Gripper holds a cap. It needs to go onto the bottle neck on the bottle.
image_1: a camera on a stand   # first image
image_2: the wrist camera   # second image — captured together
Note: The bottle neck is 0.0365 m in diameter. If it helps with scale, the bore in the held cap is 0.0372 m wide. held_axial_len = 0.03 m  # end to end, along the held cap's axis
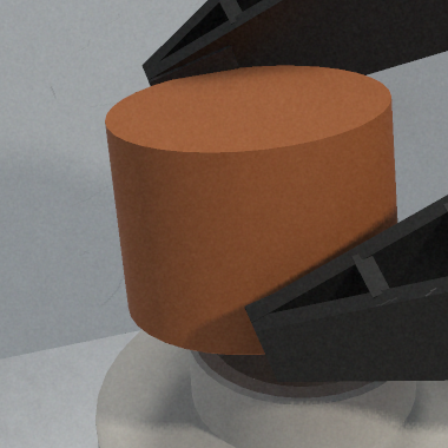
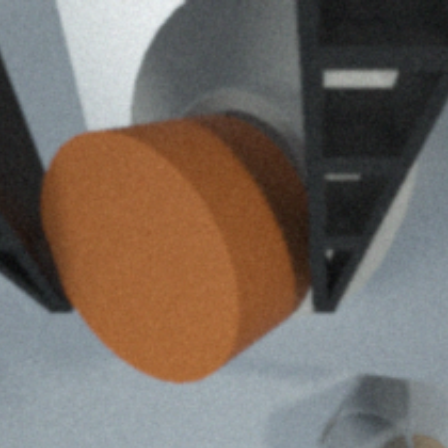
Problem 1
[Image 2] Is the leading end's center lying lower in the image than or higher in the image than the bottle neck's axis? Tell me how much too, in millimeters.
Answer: Lower, 6.1 mm
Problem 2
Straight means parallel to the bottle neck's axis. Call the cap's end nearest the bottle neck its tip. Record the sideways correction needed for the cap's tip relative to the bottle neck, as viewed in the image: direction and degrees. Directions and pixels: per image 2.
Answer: Left, 12°
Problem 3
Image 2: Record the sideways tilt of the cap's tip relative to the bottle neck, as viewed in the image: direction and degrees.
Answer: Right, 12°
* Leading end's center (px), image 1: x=263, y=292
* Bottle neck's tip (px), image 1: x=301, y=324
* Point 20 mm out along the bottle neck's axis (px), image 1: x=299, y=219
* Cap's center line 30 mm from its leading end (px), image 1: x=247, y=107
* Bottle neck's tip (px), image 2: x=241, y=194
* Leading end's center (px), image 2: x=232, y=234
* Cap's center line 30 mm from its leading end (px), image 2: x=139, y=273
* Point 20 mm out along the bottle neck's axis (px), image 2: x=206, y=217
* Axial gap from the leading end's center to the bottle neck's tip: 7.8 mm
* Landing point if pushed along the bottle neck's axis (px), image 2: x=244, y=224
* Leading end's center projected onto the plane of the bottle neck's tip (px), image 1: x=265, y=332
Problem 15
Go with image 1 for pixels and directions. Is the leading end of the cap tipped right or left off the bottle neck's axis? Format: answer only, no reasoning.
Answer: Right
